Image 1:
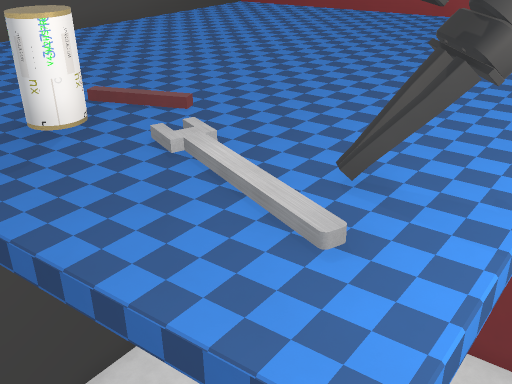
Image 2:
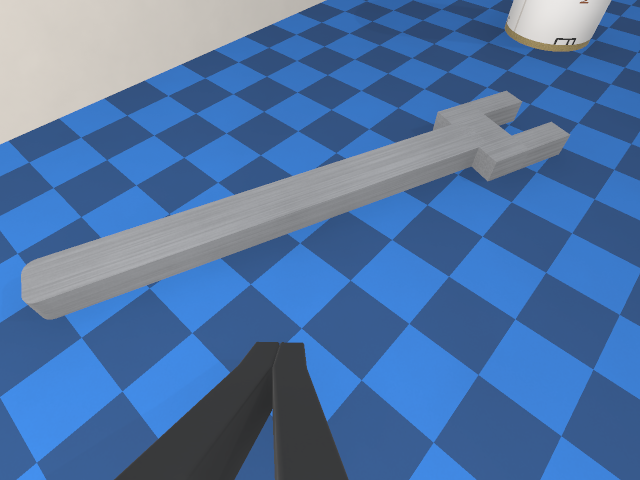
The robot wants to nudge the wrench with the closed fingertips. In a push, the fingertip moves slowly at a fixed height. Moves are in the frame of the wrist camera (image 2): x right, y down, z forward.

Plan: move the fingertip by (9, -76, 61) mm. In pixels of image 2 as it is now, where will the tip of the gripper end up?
(308, 178)

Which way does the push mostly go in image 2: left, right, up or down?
up

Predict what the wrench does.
It slides, and turns clockwise by about 15° (seen from above).
